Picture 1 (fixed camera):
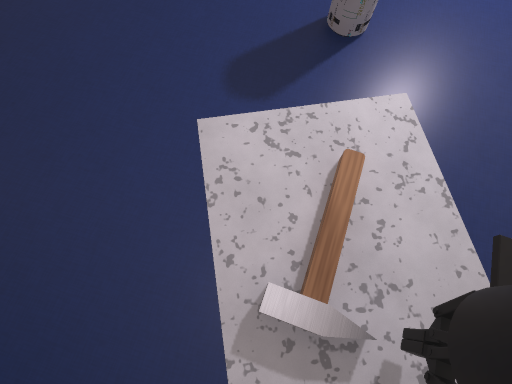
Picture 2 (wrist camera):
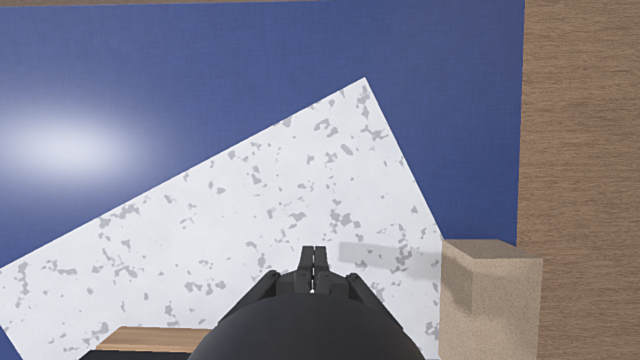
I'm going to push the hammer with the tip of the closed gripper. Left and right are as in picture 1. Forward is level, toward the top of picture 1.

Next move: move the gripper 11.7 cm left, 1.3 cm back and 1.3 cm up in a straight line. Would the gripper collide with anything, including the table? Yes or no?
Yes
